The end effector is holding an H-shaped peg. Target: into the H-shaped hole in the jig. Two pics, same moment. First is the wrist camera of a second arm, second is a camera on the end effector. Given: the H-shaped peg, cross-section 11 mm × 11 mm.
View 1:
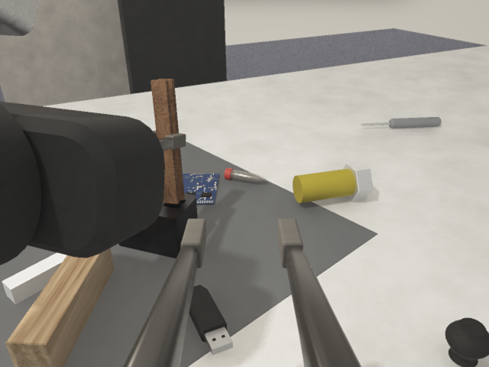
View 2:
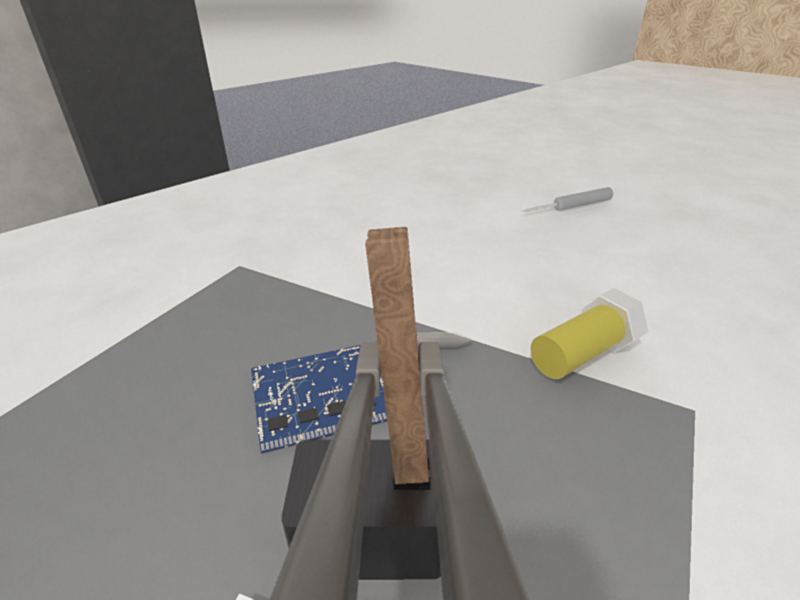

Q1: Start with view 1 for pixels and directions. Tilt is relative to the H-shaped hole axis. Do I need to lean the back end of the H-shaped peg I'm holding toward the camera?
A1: Yes.
